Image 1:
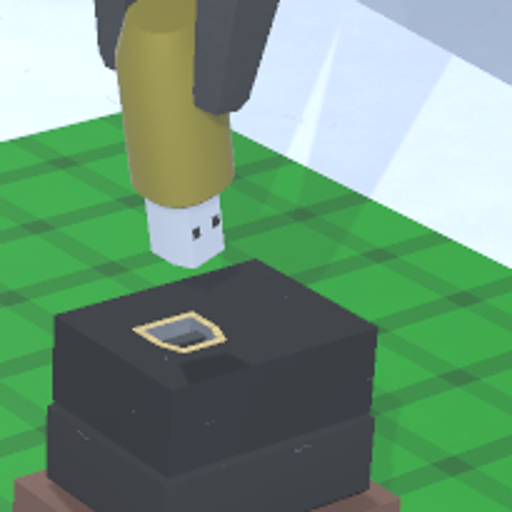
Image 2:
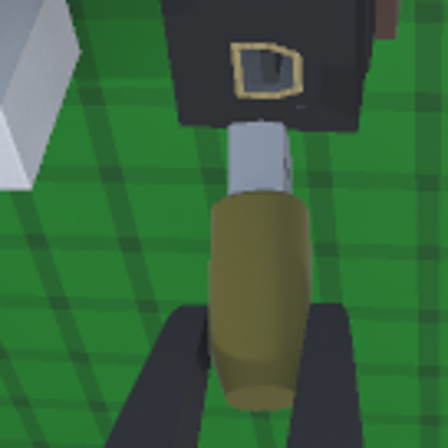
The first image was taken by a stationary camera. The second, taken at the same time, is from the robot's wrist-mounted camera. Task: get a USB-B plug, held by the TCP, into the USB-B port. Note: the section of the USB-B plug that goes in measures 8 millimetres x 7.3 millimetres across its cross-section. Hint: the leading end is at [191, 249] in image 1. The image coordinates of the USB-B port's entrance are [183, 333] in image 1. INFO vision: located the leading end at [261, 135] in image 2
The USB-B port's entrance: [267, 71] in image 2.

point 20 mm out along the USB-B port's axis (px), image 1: [189, 200]
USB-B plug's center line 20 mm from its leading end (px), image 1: [177, 129]
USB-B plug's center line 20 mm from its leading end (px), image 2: [260, 266]
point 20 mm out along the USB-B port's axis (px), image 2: [246, 169]
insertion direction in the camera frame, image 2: [0.00, -0.79, 0.61]
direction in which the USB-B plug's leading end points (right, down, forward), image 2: [-0.09, -0.92, 0.38]
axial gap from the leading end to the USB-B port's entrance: 13.2 mm
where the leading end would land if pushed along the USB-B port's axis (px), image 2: [274, 72]
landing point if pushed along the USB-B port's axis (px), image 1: [187, 336]
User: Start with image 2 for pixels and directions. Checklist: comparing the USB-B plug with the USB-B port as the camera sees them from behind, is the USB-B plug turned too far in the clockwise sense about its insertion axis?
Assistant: No
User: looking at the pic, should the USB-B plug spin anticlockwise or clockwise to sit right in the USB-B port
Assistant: clockwise
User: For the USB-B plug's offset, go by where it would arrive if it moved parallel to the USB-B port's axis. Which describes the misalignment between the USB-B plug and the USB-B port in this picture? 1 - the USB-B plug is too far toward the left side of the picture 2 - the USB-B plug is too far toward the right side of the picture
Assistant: 2
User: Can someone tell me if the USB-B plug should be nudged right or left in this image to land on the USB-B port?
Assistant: It should be nudged left.
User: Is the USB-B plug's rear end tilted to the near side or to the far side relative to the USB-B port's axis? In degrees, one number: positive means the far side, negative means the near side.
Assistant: +13
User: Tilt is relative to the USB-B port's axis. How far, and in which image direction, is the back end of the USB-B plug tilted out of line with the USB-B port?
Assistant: 9° to the right
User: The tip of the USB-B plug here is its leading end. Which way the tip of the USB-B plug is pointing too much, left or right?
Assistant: It points too much to the left.
